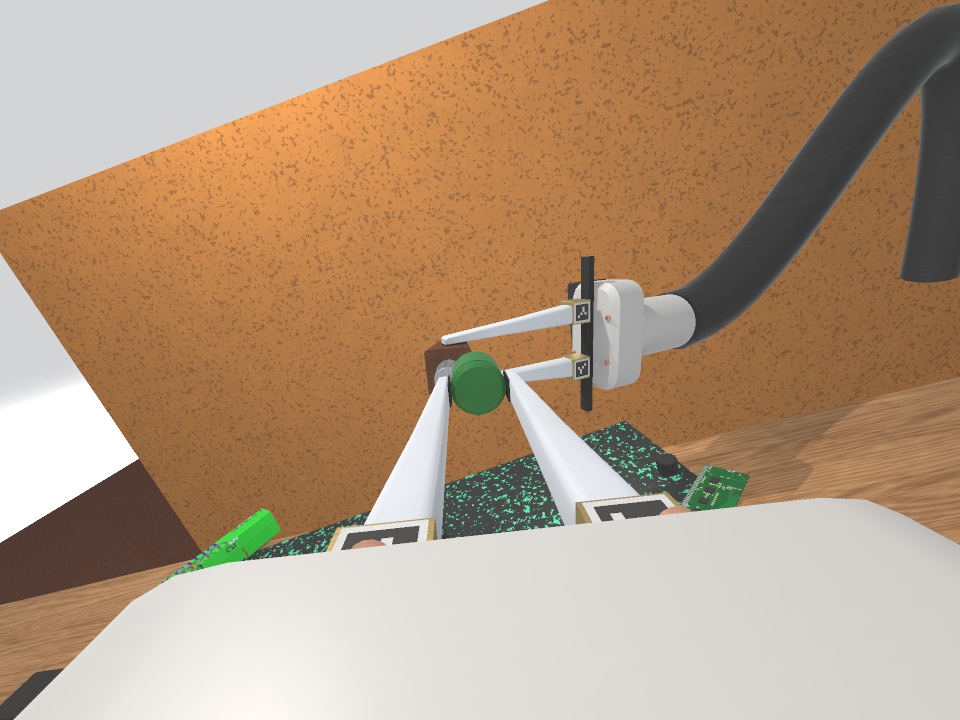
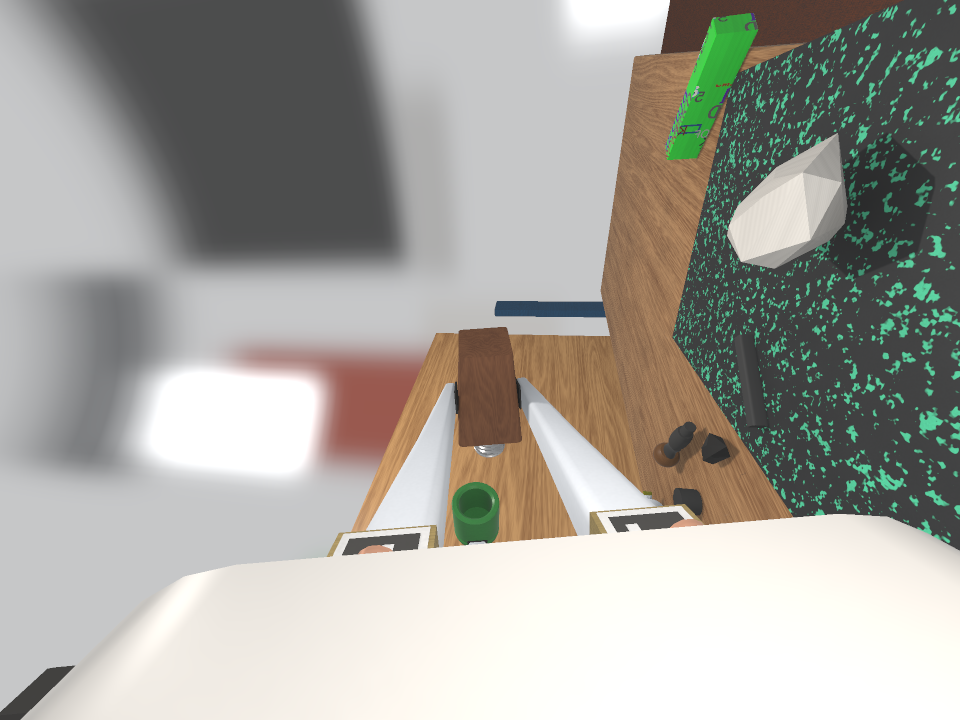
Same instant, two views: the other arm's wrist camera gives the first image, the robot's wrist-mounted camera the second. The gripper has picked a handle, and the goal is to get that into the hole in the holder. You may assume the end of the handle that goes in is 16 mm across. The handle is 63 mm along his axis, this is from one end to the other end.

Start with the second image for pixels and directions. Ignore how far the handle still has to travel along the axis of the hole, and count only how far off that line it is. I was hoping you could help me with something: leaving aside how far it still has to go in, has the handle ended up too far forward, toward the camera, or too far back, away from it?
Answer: back
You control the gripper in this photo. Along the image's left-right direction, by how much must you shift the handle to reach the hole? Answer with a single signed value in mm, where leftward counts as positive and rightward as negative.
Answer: +8 mm
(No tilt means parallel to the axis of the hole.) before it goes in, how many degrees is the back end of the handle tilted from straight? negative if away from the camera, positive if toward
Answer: +2°
